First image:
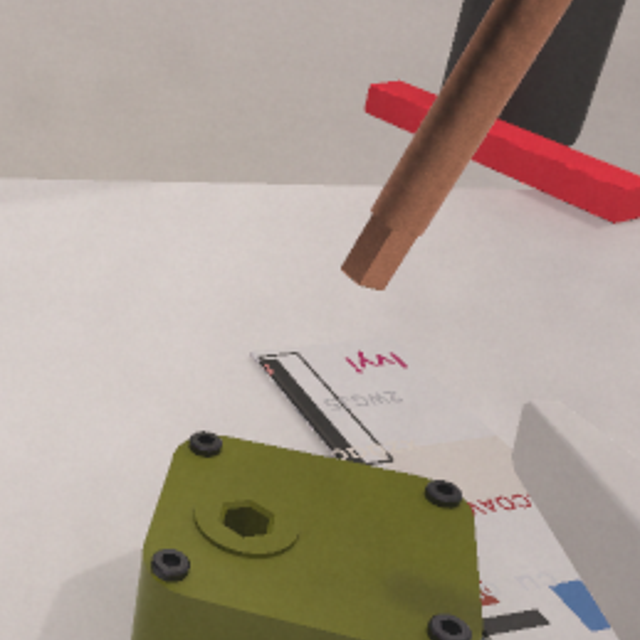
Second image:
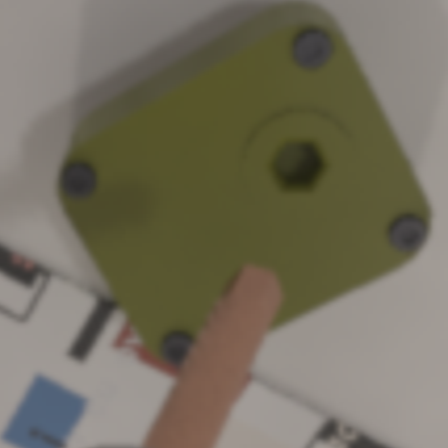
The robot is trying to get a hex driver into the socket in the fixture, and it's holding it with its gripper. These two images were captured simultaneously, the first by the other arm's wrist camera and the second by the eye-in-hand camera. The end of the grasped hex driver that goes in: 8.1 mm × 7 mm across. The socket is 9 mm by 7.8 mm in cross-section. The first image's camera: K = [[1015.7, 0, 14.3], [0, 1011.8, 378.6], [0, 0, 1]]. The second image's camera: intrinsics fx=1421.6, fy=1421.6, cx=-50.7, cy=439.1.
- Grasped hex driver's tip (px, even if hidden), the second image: (255, 288)
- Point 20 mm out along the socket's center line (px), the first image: (265, 427)
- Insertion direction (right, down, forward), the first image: [-0.03, 0.84, 0.55]
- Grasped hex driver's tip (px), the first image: (362, 277)
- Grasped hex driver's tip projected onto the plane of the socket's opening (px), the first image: (301, 531)
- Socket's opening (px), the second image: (298, 165)
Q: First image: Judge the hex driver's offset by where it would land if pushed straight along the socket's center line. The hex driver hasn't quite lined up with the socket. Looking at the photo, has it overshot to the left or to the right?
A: It has overshot to the right.
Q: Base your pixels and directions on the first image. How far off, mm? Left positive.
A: -9.6 mm
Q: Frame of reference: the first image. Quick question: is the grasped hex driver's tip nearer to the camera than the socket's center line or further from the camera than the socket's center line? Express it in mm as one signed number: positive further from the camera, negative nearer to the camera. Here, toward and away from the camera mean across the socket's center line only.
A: -0.1
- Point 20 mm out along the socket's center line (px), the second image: (305, 197)
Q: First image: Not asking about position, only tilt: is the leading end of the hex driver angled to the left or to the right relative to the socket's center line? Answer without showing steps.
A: Left
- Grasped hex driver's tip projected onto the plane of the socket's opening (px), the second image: (246, 190)
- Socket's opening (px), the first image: (246, 518)
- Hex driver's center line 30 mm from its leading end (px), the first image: (475, 93)
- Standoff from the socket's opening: 50.6 mm
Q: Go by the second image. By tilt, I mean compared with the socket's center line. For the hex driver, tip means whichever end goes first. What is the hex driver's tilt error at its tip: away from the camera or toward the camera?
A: The tip is off by 6° toward the camera.
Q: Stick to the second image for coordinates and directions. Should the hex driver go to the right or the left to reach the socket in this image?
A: The right
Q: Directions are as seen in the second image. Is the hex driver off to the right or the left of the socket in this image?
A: The left
